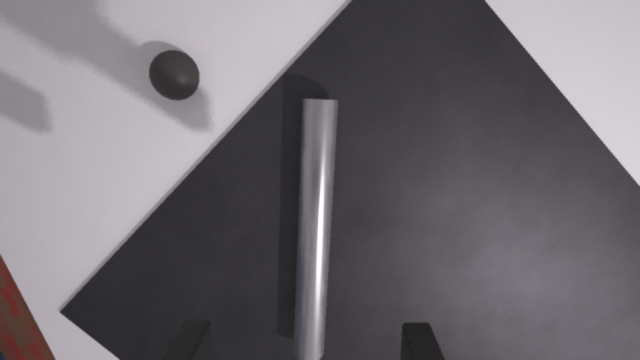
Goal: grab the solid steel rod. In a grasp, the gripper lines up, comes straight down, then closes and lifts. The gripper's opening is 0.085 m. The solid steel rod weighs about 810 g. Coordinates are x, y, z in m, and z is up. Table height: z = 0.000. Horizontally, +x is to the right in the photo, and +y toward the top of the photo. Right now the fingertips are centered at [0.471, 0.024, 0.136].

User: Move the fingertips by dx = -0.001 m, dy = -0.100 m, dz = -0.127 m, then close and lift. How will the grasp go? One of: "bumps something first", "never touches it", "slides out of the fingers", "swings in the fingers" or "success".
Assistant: swings in the fingers
